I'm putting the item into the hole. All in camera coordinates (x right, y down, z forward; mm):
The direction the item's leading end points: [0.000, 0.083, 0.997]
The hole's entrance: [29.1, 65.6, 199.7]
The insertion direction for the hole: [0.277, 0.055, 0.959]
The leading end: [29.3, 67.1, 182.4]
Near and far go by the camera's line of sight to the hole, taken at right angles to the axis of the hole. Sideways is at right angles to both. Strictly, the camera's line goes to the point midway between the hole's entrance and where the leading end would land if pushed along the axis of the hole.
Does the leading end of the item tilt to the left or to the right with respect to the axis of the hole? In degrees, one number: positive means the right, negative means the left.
-14

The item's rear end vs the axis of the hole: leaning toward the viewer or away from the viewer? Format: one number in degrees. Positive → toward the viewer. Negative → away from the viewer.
8

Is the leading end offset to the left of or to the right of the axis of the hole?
Right
